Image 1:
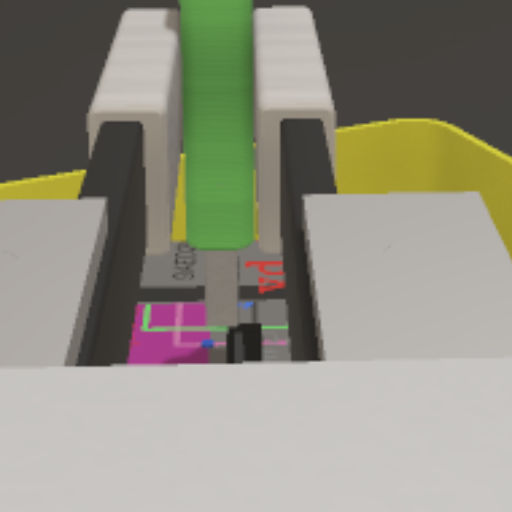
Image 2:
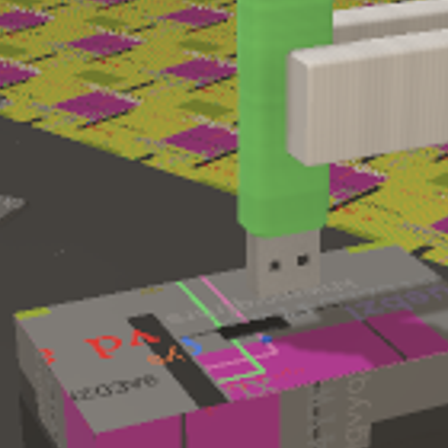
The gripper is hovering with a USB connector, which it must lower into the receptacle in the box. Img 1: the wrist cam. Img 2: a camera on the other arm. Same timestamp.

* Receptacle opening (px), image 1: (244, 344)
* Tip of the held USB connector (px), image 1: (222, 307)
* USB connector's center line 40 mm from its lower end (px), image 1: (217, 37)
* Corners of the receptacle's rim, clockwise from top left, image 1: (227, 323), (261, 323), (263, 366), (226, 366)
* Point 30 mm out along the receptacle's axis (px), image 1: (241, 153)
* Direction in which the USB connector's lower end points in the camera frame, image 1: [0.01, 0.97, 0.26]
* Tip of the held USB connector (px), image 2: (283, 287)
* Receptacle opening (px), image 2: (252, 327)
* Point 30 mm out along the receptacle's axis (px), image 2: (252, 167)
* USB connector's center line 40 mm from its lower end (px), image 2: (284, 61)
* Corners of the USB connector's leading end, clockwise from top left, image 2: (246, 289), (308, 276), (320, 286), (257, 299)
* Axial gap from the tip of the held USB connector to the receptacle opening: 8.2 mm
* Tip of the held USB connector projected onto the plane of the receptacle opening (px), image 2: (283, 330)
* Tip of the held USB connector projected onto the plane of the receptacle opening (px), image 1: (223, 359)

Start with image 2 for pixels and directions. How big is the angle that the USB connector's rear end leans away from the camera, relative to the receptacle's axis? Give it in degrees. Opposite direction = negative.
0

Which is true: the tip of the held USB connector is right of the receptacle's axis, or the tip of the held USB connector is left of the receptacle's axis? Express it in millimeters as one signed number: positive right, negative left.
5.3

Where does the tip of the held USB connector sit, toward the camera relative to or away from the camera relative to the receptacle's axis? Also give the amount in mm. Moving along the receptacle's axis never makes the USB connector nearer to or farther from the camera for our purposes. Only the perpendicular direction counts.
Toward, 0.9 mm

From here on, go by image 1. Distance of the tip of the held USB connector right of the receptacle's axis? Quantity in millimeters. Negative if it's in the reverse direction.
-3.1

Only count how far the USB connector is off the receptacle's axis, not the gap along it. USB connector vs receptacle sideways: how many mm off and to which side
3.1 mm, left
